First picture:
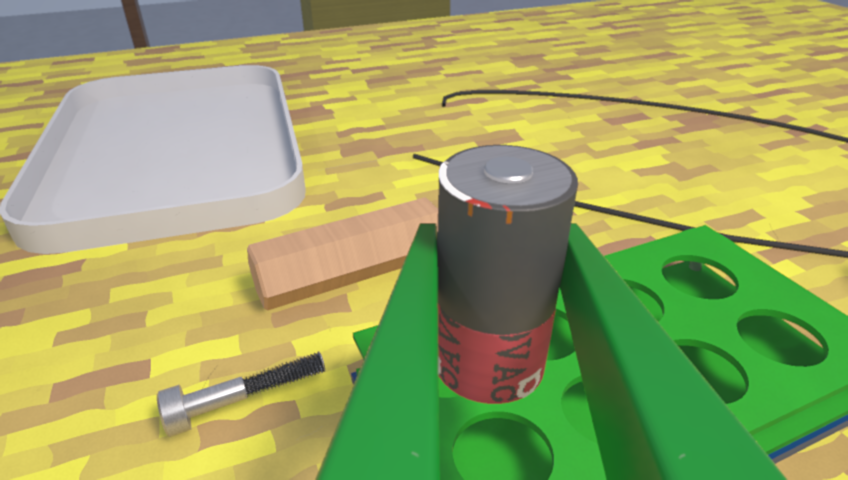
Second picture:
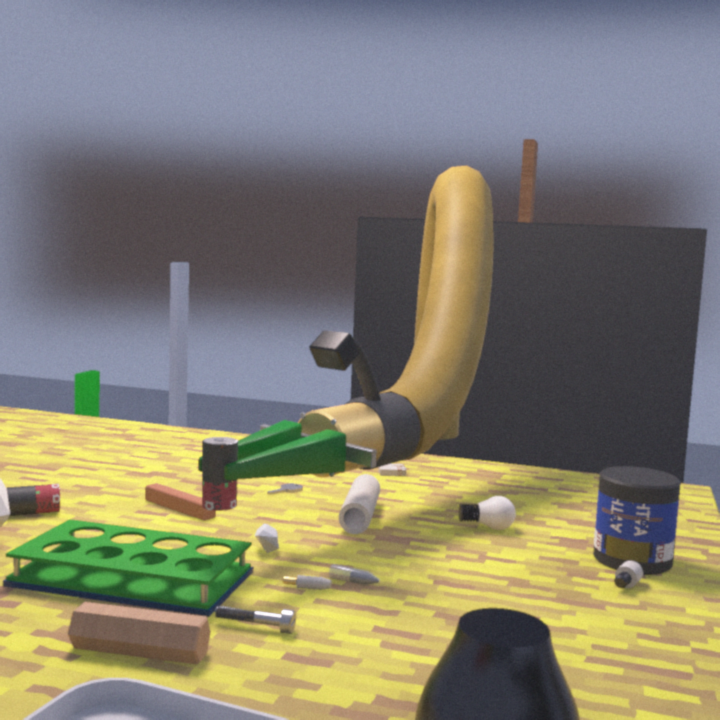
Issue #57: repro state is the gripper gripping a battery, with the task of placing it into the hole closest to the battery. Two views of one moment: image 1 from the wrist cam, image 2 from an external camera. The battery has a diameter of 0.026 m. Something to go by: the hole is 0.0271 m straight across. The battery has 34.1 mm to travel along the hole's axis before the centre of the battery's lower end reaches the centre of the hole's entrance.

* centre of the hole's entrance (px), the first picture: x=502, y=452
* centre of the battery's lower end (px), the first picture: x=488, y=361
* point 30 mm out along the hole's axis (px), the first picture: x=511, y=374
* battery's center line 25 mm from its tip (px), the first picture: x=497, y=277
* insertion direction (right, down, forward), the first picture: [0.01, 0.82, 0.57]
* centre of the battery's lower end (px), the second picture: x=219, y=506
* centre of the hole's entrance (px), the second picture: x=213, y=548
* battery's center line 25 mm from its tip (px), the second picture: x=219, y=473
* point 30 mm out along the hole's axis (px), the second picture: x=214, y=509
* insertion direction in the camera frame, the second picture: [-0.04, 0.99, 0.13]
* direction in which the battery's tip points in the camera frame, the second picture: [-0.03, 0.99, 0.13]
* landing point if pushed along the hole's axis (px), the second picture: x=218, y=550
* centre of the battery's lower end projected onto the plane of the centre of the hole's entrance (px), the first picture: x=481, y=451

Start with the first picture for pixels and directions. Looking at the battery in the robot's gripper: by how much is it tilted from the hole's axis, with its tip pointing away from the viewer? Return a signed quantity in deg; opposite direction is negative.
0

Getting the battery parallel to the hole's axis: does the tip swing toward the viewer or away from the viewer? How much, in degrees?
0 degrees

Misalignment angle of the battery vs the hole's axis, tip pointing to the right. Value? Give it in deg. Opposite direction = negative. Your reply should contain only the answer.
-1

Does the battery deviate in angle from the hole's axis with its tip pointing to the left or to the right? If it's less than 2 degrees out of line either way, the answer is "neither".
neither
